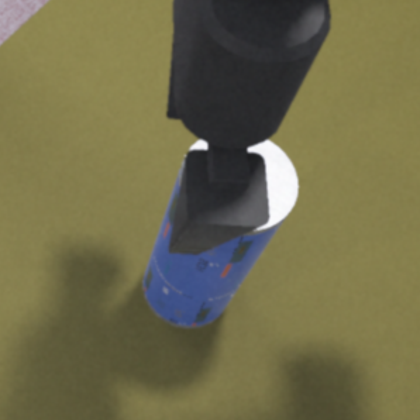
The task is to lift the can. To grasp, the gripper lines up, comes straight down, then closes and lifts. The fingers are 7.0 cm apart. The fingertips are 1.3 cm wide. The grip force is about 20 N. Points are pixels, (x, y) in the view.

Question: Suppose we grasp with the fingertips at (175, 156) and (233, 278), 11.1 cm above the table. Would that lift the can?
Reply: Yes
